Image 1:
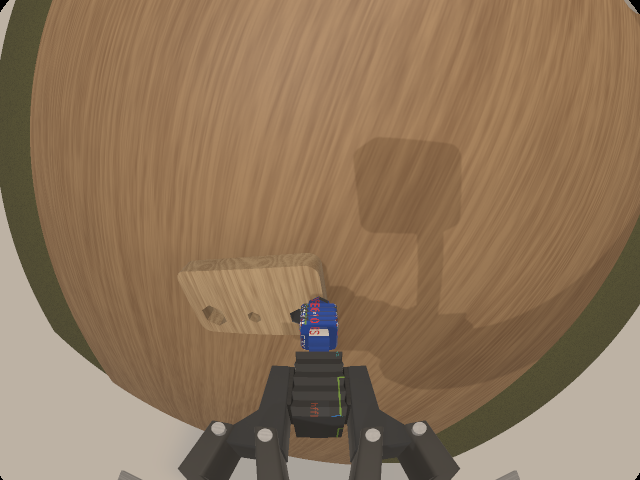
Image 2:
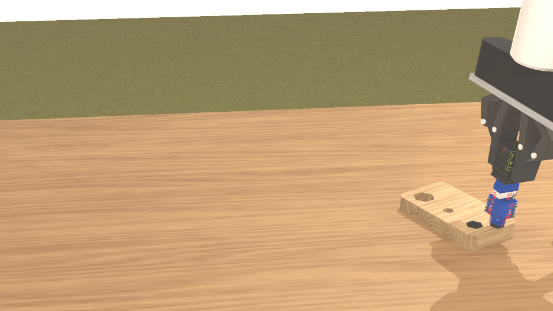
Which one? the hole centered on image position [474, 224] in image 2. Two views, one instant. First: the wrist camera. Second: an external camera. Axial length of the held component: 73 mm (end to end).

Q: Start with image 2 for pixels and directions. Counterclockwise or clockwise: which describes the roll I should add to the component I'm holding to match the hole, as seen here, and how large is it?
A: Counterclockwise, 8°.
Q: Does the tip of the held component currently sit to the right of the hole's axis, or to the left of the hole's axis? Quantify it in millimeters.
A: right, 17.6 mm
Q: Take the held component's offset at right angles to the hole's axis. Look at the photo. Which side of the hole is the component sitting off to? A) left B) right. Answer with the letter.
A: B
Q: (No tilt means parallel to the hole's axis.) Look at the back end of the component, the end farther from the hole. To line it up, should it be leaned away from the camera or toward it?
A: Away
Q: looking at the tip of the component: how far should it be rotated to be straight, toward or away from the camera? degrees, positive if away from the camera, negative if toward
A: -2°
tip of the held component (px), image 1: x=318, y=304
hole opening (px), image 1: x=301, y=317
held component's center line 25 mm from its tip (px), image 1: x=318, y=336
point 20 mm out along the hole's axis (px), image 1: x=295, y=342
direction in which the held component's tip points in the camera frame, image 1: [0.00, -0.41, 0.91]
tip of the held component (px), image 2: x=496, y=224
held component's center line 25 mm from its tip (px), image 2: x=503, y=199
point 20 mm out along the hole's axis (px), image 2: x=476, y=203
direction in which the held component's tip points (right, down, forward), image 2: [-0.10, 0.89, 0.45]
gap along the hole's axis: 2.2 mm
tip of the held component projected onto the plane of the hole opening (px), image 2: x=496, y=227
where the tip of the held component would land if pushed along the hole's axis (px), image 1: x=319, y=302
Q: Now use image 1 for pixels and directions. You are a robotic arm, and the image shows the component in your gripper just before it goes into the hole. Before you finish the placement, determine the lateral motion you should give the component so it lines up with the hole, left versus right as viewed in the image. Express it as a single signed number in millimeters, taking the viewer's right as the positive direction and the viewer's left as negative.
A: -9.0 mm
